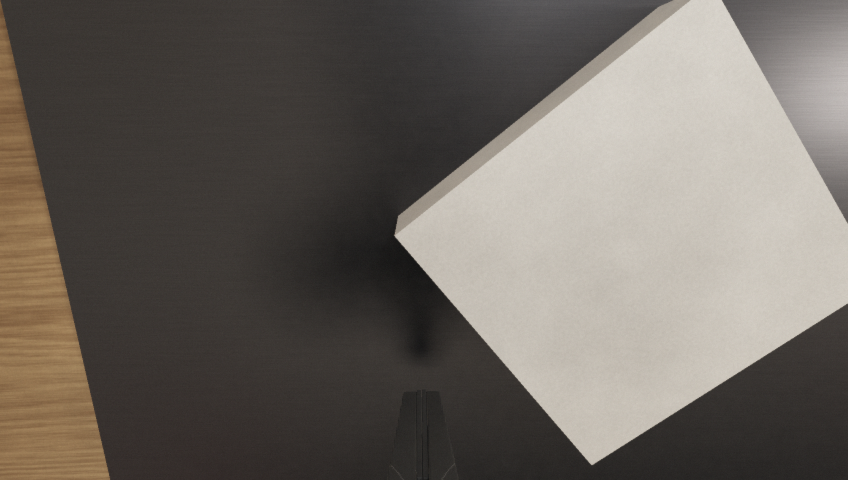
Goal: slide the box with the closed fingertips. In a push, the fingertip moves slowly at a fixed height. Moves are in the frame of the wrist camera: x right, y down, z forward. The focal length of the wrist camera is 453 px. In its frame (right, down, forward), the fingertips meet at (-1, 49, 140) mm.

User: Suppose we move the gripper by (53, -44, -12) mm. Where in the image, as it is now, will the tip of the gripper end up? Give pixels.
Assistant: (609, 259)

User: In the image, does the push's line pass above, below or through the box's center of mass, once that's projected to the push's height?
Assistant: Through it

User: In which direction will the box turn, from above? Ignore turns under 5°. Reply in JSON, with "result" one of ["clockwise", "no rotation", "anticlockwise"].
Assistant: {"result": "no rotation"}
